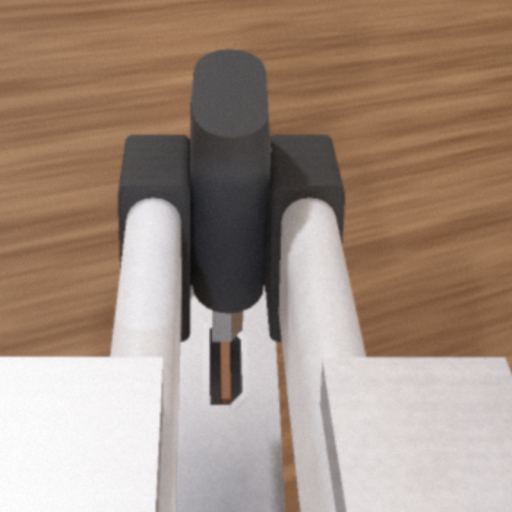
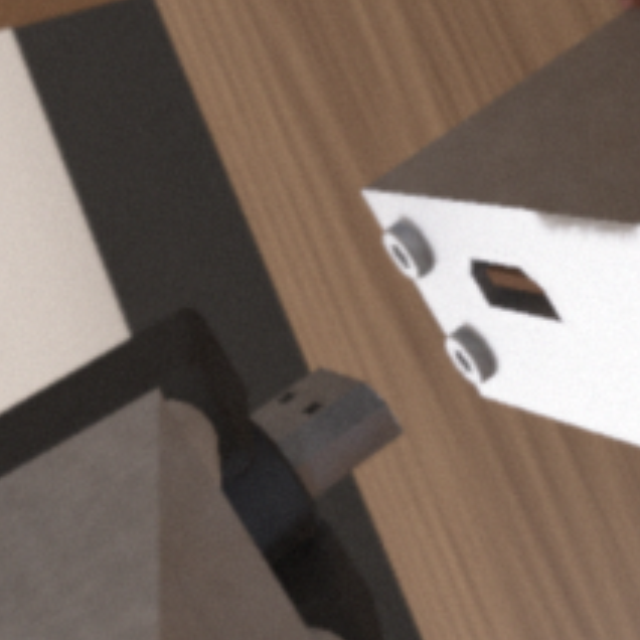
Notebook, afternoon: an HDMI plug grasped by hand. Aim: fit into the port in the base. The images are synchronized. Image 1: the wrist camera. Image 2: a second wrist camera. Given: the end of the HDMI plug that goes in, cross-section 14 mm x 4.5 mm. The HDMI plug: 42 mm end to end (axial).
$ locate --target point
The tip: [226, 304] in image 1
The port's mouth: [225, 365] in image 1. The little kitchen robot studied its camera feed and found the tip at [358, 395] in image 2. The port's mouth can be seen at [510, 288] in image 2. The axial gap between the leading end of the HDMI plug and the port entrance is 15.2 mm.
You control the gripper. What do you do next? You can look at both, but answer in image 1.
It's lined up and straight, so push it straight in.
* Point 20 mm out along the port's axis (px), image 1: [227, 283]
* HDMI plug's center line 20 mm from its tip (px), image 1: [228, 212]
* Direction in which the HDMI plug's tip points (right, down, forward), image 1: [0.00, 0.75, 0.67]
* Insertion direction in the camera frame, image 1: [0.00, 0.75, 0.67]
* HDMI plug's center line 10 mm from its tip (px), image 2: [254, 469]
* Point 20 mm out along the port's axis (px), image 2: [308, 430]
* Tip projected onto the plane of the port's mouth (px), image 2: [510, 288]
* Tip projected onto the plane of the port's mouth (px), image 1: [225, 365]
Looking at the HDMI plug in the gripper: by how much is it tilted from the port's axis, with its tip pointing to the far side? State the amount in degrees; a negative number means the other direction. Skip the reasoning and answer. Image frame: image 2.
0
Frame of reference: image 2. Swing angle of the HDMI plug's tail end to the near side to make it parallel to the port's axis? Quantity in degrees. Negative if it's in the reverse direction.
0
